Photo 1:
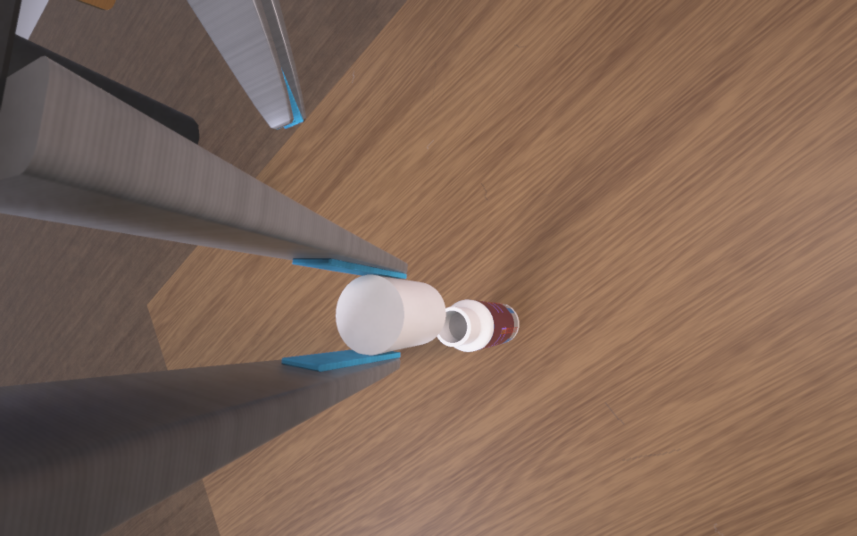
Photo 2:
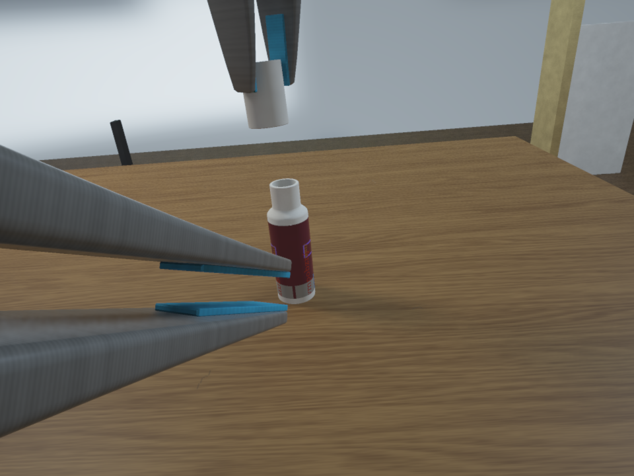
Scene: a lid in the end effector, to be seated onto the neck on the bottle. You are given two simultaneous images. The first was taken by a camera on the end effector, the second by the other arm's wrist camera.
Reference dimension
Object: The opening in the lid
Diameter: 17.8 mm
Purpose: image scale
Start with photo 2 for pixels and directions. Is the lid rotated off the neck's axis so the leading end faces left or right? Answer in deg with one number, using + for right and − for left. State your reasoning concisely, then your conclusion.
Leading end at [268, 125]
30 mm back along its center line: [259, 64]
If it were straight, that would be at [261, 64]
The difference has a component of 1.6 px left
At about 2.0 px/mm, that's 1.6 / 2.0 = 0.8 mm
Its tail end leans asin(0.8 / 30) = 2° that way, so its leading end points right
Answer: +2
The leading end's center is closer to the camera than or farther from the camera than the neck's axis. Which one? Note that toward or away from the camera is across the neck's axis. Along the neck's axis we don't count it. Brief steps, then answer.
Photo 2: leading end at [268, 125], neck at [283, 183]
Photo 1: leading end at [417, 313], neck at [451, 326]
Let g be the gap along the axis, d the offset away from photo 2's camera, and s the offset to the right in photo 2
s ≈ -4.4 mm
In photo 2 it looks 31.0 mm out along the axis: 0.95 g + 0.31 d = 31.0
In photo 1 it looks -5.5 mm across the axis (down is positive): 0.78 d + 0.62 s = -5.5
Solving: g = 33.8 mm, d = -3.6 mm
Answer: Closer
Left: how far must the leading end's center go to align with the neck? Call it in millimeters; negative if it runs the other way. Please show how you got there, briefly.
Leading end at [268, 125], neck at [283, 183]
Gap along the axis ≈ 33.7 mm
Pushed straight on, it lands at [276, 185]
Its miss has a component of 7.8 px left
Scale that way ≈ 1.76 px/mm
Offset = 7.8 / 1.76 = 4.4 mm
Answer: -4.4
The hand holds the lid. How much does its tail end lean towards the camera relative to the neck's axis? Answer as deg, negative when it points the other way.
-3
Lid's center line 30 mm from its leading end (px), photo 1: [370, 314]
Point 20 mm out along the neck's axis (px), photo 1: [431, 328]
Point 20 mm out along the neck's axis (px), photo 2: [279, 148]
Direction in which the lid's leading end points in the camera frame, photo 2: [0.11, 0.91, 0.39]
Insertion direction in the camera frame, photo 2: [0.08, 0.90, 0.43]
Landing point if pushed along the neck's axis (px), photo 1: [453, 313]
